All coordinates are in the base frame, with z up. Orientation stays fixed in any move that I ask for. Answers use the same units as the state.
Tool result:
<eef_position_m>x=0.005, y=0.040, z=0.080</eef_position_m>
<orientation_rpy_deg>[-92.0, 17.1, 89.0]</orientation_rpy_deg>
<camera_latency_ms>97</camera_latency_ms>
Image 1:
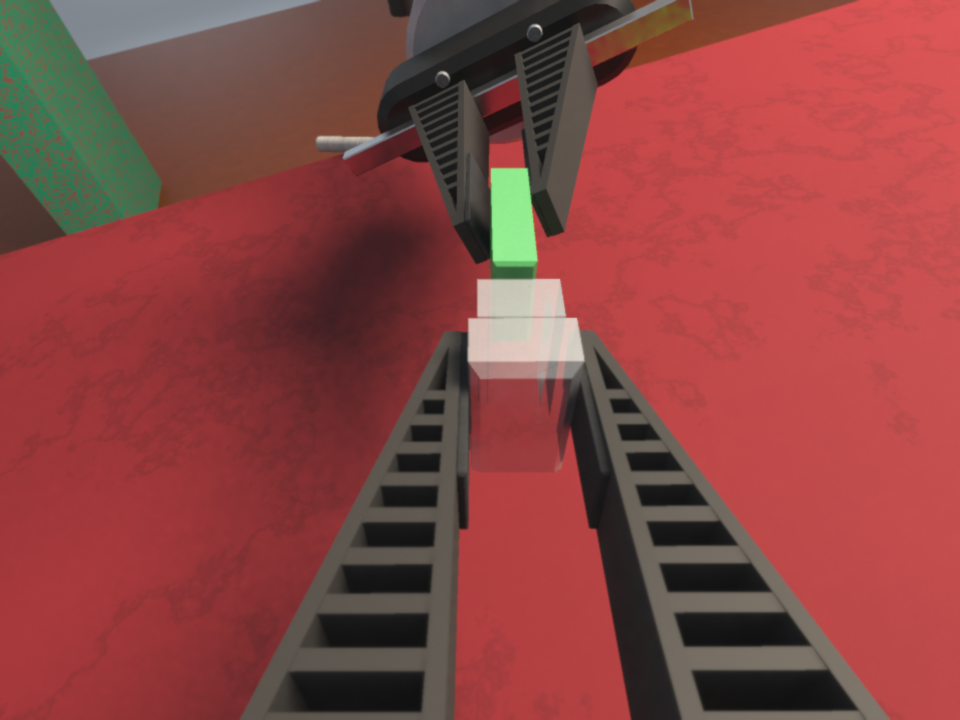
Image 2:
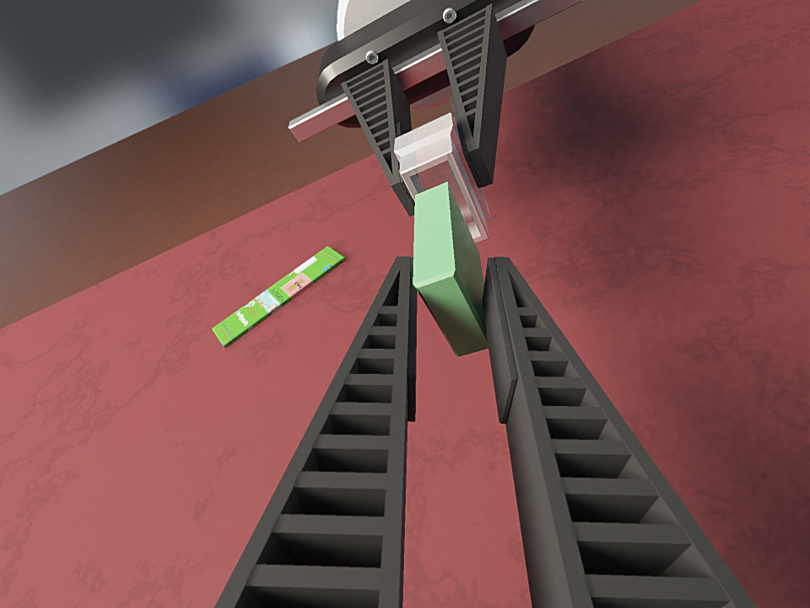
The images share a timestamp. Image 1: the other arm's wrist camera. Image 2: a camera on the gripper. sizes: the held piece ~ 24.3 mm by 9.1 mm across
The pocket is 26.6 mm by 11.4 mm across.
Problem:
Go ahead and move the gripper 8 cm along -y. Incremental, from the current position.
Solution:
x=0.000, y=-0.080, z=0.000
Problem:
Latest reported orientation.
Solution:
[-92.0, 17.1, 89.0]
